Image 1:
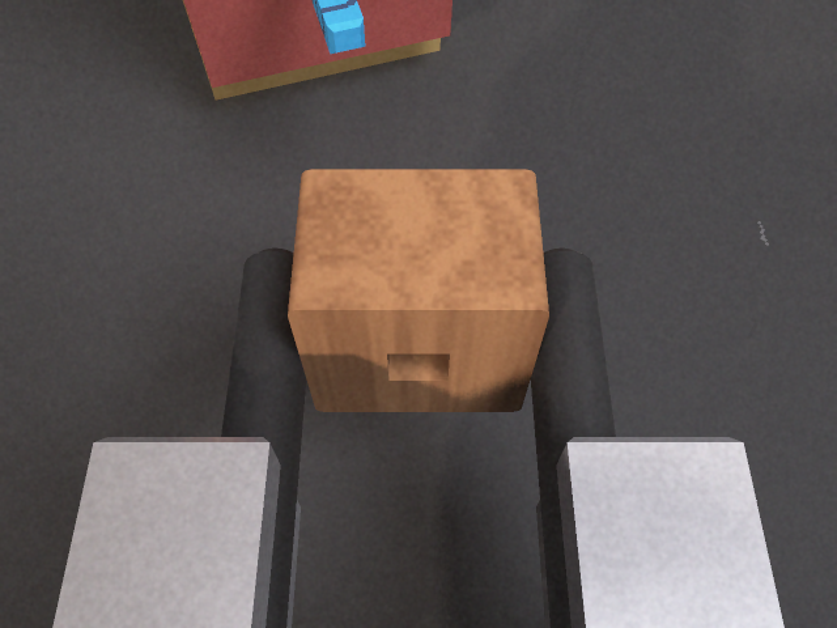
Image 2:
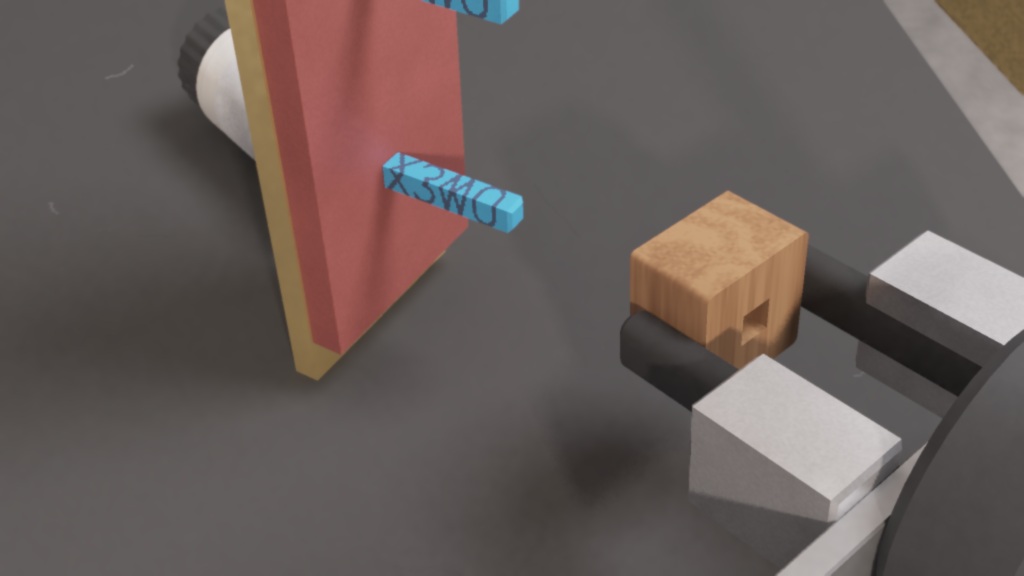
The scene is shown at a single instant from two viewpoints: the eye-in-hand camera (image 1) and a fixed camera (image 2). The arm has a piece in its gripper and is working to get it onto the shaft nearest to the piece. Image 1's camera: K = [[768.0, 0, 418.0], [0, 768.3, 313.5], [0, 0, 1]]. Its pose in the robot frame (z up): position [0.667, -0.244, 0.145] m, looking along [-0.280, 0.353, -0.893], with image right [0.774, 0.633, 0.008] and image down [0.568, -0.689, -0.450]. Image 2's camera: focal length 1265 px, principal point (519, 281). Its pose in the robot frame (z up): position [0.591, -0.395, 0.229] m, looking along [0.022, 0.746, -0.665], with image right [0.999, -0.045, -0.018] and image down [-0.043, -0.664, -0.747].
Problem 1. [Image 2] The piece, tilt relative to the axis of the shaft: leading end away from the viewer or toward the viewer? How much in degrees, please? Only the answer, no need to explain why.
Away, 15°
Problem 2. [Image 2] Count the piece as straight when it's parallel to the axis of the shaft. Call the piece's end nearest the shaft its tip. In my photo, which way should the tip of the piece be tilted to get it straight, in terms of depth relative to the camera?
Toward the camera
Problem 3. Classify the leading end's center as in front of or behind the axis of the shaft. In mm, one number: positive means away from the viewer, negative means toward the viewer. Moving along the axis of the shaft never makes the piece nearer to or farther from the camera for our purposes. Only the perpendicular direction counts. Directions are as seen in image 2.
+0.3
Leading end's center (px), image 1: (418, 237)
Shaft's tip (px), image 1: (347, 39)
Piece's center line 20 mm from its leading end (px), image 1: (418, 362)
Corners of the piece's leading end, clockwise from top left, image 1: (299, 167), (537, 167), (512, 291), (324, 291)
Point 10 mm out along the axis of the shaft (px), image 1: (363, 84)
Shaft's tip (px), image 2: (517, 215)
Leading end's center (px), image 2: (679, 276)
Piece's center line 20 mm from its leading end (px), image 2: (752, 320)
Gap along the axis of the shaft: 39.7 mm
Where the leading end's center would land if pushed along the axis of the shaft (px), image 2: (517, 217)
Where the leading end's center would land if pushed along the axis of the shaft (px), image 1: (348, 42)
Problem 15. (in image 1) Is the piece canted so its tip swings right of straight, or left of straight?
Right
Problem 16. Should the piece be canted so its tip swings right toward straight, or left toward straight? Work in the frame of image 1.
Left
